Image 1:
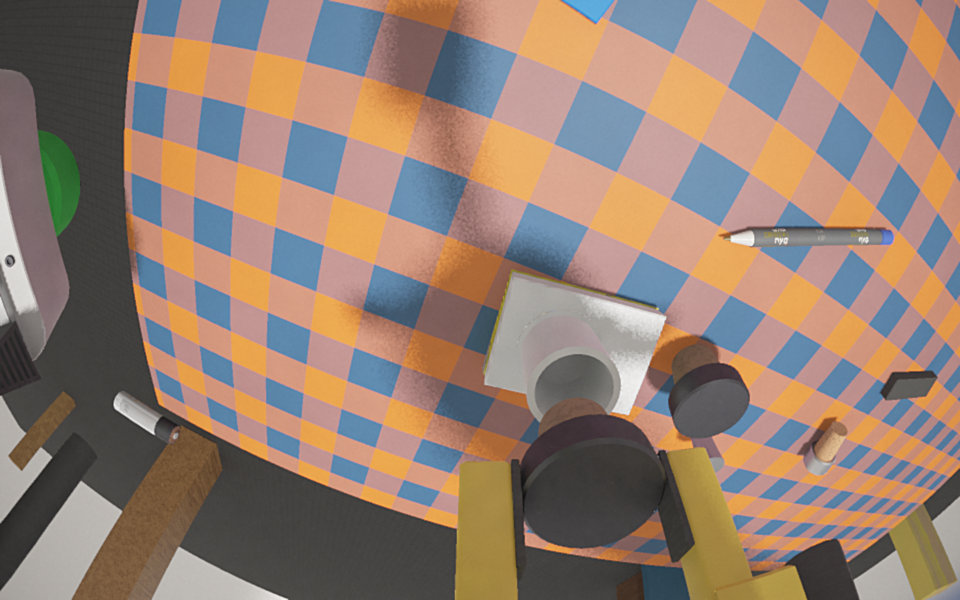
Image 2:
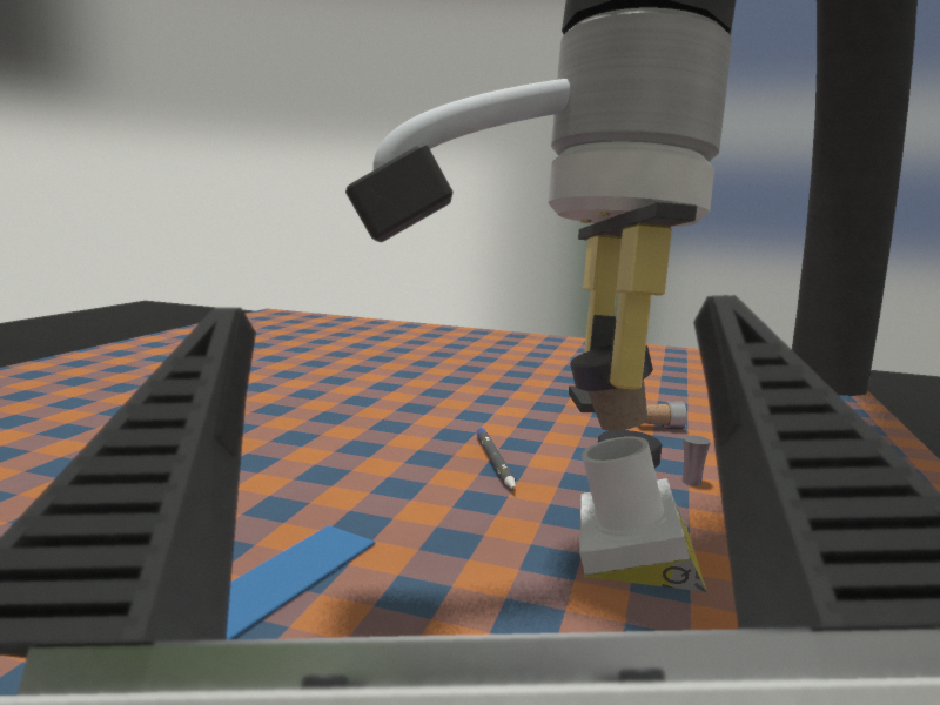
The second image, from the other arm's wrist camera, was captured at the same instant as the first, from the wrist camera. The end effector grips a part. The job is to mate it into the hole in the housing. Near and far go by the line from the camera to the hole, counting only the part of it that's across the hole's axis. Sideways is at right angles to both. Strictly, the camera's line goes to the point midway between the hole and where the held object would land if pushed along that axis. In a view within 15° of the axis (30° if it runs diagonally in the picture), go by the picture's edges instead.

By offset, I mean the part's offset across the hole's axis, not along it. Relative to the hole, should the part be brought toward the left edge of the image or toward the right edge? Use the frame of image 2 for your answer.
It should be brought toward the left edge.

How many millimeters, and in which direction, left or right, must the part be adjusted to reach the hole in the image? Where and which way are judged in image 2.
7.2 mm, left
